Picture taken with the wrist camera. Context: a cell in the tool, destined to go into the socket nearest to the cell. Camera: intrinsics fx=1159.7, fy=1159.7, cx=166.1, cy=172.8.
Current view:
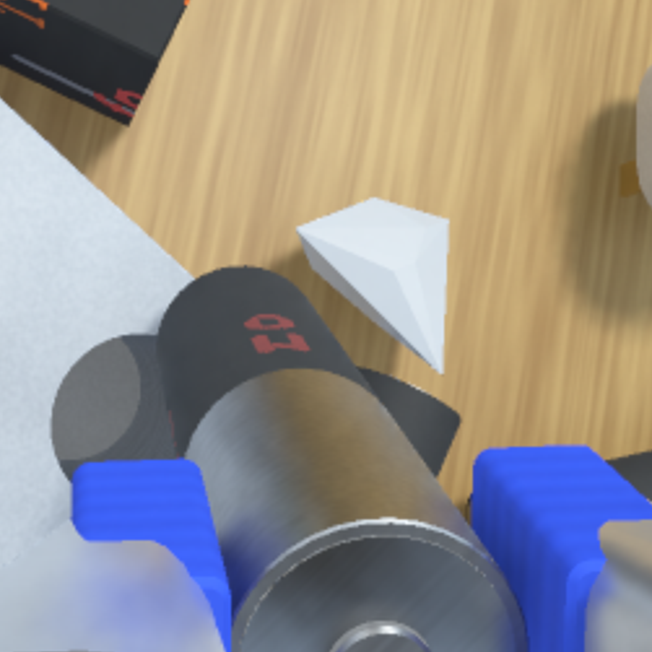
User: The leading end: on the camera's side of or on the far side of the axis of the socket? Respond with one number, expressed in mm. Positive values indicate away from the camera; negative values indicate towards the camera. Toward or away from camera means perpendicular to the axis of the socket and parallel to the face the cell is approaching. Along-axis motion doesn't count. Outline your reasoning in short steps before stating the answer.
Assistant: Leading end at (238, 345), socket at (137, 422)
Gap along the axis ≈ 5.6 mm
Pushed straight in, it lands at (224, 343)
Its miss has a component of 59.0 px away from the camera
Scale that way ≈ 7.43 px/mm
Offset = 59.0 / 7.43 = 7.9 mm
Final answer: +7.9

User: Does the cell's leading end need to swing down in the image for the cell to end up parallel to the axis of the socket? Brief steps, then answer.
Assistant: Leading end at (238, 345)
50 mm back along its center line: (317, 529)
If it were straight, that would be at (433, 382)
The difference has a component of 175.9 px down in the image
At about 12.08 px/mm, that's 175.9 / 12.08 = 14.6 mm
Its rear end leans asin(14.6 / 50) = 17° that way, so its leading end points up in the image
Final answer: yes

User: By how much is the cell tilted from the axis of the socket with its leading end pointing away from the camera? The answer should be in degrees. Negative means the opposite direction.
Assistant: +6

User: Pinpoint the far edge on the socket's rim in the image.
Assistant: (217, 447)

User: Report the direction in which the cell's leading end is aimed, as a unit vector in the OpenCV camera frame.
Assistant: [-0.07, -0.16, 0.98]
